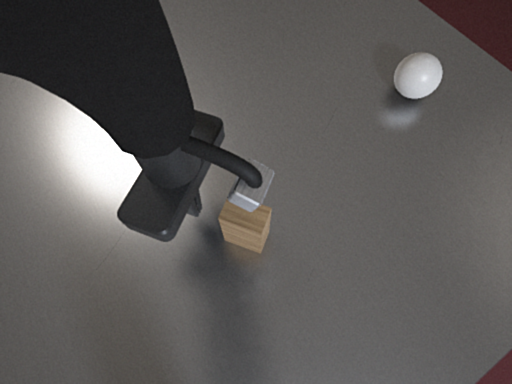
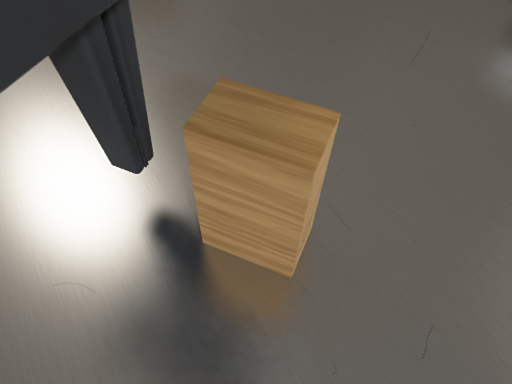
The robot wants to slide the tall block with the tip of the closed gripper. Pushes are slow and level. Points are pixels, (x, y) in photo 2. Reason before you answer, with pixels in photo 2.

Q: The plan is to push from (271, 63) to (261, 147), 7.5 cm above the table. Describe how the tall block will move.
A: Center of mass: (260, 188)
The push is 7.5 cm up, and the edge of the base is 1.8 cm past the center of mass.
Tipping takes table friction over about 0.2, and most tables have more.
Answer: It starts to tip over.
